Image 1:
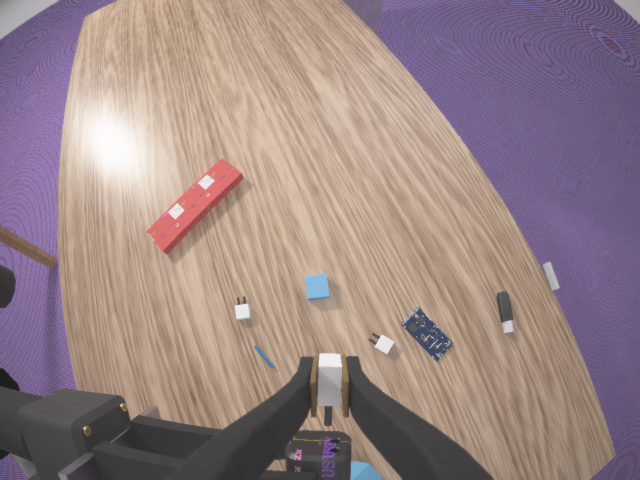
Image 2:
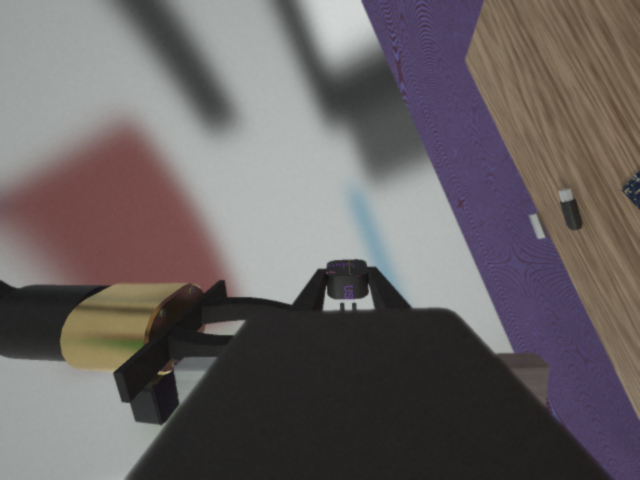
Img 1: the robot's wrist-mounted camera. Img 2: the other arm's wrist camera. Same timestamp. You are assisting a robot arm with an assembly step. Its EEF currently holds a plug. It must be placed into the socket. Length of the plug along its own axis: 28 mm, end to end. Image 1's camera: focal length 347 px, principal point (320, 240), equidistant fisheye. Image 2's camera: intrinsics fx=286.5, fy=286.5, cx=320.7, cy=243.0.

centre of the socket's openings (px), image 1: (335, 444)
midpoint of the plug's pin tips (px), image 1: (328, 420)
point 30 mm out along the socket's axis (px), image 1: (335, 383)
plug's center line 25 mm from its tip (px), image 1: (330, 366)
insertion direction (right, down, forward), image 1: [0.01, 1.00, -0.04]
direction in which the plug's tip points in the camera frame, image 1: [-0.03, 1.00, -0.03]
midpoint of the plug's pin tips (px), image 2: (348, 303)
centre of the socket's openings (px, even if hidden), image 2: (344, 285)
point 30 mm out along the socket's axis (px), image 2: (346, 325)
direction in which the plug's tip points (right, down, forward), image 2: [-0.07, -0.95, -0.31]
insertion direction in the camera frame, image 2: [-0.07, -0.96, -0.28]
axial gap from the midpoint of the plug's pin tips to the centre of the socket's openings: 11.6 mm
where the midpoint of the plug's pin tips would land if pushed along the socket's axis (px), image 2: (347, 287)
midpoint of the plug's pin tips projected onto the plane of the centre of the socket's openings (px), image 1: (328, 442)

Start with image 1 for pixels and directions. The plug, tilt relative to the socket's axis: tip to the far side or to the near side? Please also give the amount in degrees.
0°

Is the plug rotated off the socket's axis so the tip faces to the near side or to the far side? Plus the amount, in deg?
0°

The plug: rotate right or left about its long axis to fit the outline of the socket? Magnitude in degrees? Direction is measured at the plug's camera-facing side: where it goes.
left, 3°

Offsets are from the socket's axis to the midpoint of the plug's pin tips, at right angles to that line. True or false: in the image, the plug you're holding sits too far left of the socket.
True

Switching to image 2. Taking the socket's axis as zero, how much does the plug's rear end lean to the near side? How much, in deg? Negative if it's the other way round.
-2
